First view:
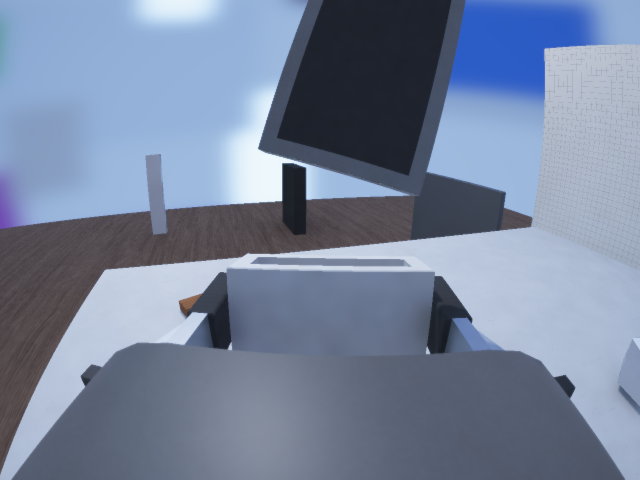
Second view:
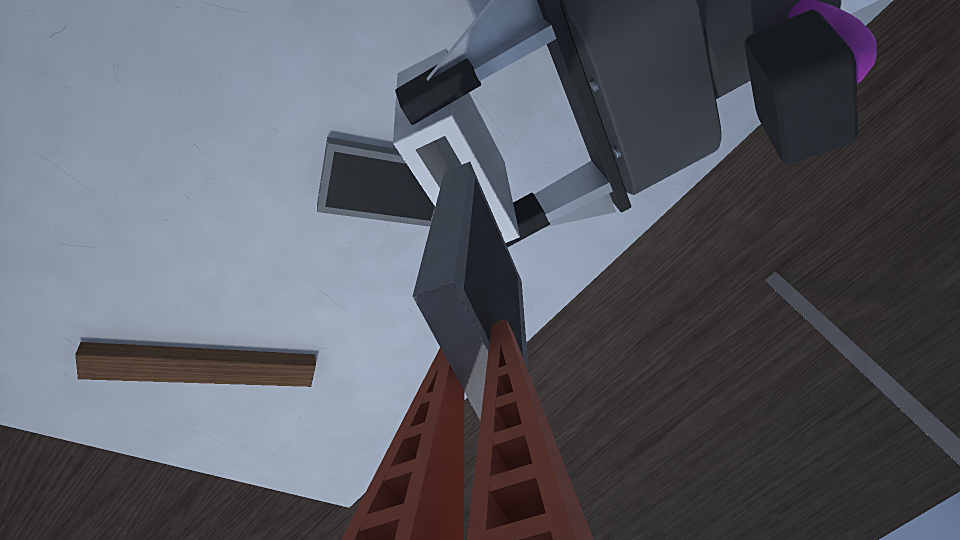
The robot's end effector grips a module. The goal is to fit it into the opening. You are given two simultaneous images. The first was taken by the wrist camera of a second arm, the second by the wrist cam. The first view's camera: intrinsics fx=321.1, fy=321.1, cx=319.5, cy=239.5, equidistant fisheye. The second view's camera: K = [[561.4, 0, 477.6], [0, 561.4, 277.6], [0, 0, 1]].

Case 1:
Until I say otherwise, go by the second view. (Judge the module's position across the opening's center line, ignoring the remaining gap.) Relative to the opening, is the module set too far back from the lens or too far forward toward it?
Too far forward toward the lens, 5.1 mm.
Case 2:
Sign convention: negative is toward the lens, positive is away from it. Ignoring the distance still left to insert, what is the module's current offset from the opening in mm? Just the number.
-5.1
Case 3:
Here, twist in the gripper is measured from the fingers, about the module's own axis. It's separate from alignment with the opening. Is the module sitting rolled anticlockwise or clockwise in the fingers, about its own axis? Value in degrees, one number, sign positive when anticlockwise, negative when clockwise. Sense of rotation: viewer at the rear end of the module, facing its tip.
-3
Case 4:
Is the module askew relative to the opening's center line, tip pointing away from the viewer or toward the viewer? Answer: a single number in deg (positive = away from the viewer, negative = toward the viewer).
15
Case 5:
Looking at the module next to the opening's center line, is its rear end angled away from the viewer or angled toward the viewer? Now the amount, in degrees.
15° toward
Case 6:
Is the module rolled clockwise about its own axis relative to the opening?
yes
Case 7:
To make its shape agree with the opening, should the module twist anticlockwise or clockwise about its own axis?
anticlockwise
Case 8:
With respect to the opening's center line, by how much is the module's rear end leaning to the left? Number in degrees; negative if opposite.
5
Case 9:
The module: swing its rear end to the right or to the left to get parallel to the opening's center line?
right
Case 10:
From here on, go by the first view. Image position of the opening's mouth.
(330, 261)
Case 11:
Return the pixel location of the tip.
(338, 172)
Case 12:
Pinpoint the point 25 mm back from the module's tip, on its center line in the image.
(359, 101)
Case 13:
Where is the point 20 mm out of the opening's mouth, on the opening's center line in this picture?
(331, 206)
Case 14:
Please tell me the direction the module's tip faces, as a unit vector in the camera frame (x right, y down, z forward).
[-0.28, 0.95, 0.15]
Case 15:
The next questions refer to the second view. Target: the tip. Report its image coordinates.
(484, 228)
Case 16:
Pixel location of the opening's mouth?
(461, 194)
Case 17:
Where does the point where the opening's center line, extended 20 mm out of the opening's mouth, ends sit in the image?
(464, 222)
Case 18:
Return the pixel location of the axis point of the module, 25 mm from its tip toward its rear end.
(483, 258)
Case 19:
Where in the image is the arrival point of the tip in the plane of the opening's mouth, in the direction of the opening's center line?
(478, 182)
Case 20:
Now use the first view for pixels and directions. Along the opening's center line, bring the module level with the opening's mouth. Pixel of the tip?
(336, 267)
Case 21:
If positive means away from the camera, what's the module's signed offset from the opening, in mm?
-9.2 mm
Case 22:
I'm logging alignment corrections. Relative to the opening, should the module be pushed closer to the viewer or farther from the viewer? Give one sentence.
It should be pushed farther from the viewer.
